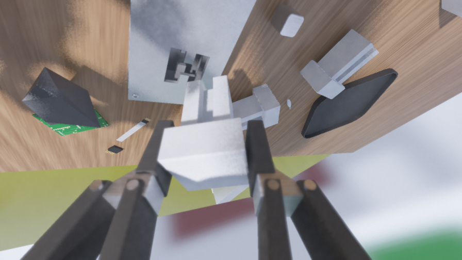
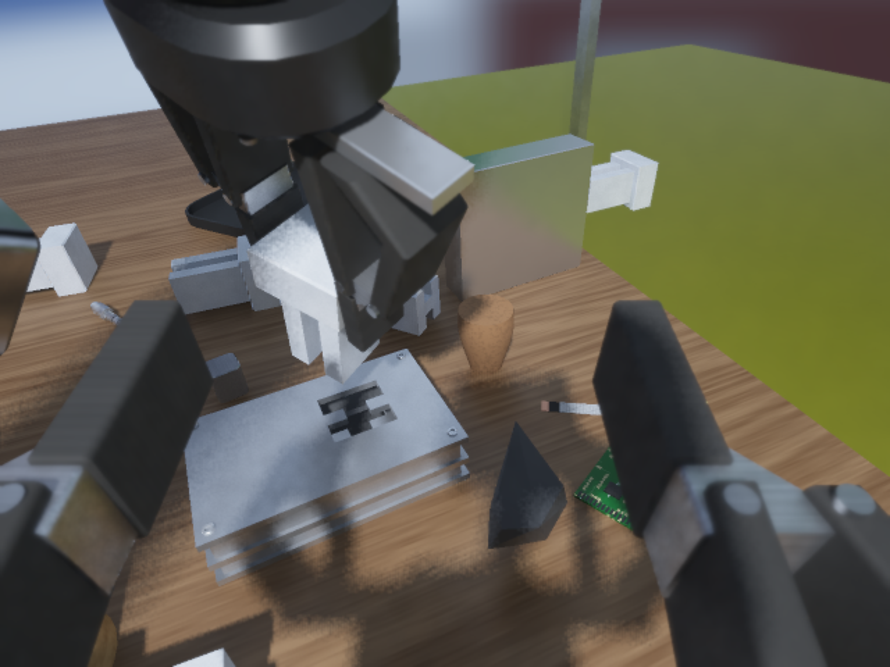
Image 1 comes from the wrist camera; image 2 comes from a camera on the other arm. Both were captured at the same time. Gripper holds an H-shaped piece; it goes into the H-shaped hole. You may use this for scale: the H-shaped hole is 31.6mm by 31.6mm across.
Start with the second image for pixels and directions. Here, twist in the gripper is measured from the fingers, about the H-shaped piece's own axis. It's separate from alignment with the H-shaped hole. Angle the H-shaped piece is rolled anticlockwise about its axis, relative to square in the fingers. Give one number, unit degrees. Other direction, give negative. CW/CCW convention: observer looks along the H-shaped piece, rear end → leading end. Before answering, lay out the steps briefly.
Across its leading end, its midline runs from (312, 335) to (361, 362)
Square in the fingers, that would run from (316, 332) to (358, 366)
So it's rolled about 10° anticlockwise
Final answer: 10

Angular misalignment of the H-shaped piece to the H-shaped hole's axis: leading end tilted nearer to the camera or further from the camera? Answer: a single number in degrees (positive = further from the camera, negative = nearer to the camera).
15

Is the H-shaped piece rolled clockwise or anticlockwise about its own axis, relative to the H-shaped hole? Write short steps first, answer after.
Across its leading end, its midline runs from (312, 335) to (361, 362)
Matched to the H-shaped hole, that would run from (327, 326) to (346, 372)
So it's rolled about 34° anticlockwise
Final answer: anticlockwise

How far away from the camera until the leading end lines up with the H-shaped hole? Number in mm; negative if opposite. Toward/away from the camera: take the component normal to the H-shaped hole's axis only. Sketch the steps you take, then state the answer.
The second image: leading end at (336, 348), H-shaped hole at (356, 409)
The first image: leading end at (211, 94), H-shaped hole at (186, 69)
Let g be the gap along the axis, d the offset away from the second image's camera, and s the offset to the right in the second image
s ≈ -3.2 mm
In the second image it looks 30.4 mm out along the axis: 0.72 g + 0.69 d + 0.01 s = 30.4
In the first image it looks 13.1 mm across the axis (right is positive): 0.78 d - 0.62 s = 13.1
Solving: g = 28.6 mm, d = 14.3 mm
Final answer: -14.3

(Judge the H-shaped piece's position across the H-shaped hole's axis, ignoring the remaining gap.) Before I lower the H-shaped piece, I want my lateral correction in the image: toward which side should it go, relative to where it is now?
The right.

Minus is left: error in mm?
-3.2 mm
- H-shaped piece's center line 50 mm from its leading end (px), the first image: (210, 147)
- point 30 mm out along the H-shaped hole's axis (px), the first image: (193, 94)
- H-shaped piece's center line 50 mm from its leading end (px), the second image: (329, 274)
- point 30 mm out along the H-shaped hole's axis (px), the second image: (346, 363)
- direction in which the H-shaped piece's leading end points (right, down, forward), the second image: [-0.09, 0.63, 0.77]
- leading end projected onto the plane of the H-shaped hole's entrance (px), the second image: (346, 391)
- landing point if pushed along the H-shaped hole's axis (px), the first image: (202, 72)
